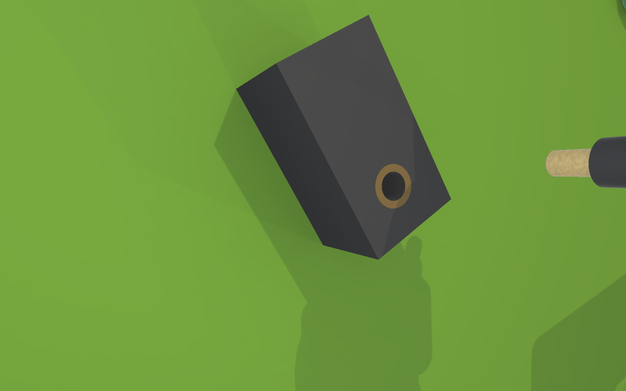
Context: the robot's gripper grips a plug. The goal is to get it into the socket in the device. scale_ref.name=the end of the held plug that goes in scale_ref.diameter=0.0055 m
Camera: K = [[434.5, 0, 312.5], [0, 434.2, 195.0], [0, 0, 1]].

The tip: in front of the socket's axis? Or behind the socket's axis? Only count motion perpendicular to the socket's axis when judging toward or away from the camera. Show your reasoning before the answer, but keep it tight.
Tip at [551, 163], socket at [393, 186]
Gap along the axis ≈ 13.4 mm
Pushed straight in, it lands at [498, 165]
Its miss has a component of 104.5 px away from the viewer
Scale that way ≈ 3.33 px/mm
Offset = 104.5 / 3.33 = 31.4 mm
Answer: behind
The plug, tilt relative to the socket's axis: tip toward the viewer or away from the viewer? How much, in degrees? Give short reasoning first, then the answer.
If it were straight, the plug would be seen about 56° from end-on
It's seen about 53° from end-on
Its rear end leans 56 - 53 = 3° toward the viewer, so its tip points away from the viewer
Answer: 3° away
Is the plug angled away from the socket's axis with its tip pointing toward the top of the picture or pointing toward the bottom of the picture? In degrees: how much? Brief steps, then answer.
Tip at [551, 163]
10 mm back along its center line: [599, 162]
If it were straight, that would be at [600, 161]
The difference has a component of 1.3 px toward the bottom of the picture
At about 5.23 px/mm, that's 1.3 / 5.23 = 0.2 mm
Its rear end leans asin(0.2 / 10) = 1° that way, so its tip points toward the top of the picture
Answer: 1° up
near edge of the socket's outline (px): [381, 186]
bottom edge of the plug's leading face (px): [551, 172]
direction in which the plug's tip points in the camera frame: [-0.42, -0.05, 0.91]
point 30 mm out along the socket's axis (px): [522, 187]
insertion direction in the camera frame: [-0.46, -0.02, 0.89]
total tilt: 3°
